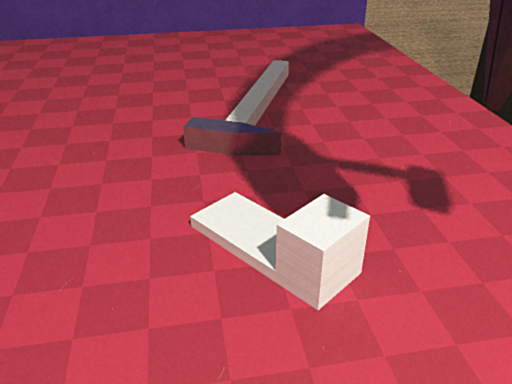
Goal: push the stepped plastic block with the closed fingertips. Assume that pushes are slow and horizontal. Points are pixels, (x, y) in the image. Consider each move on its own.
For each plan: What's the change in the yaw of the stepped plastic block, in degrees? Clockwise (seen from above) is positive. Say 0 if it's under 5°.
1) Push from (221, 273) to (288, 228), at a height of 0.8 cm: 44
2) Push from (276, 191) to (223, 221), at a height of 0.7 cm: -23
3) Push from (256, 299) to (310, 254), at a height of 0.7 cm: -19
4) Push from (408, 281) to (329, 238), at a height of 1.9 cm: -22
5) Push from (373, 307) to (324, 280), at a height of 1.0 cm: 0
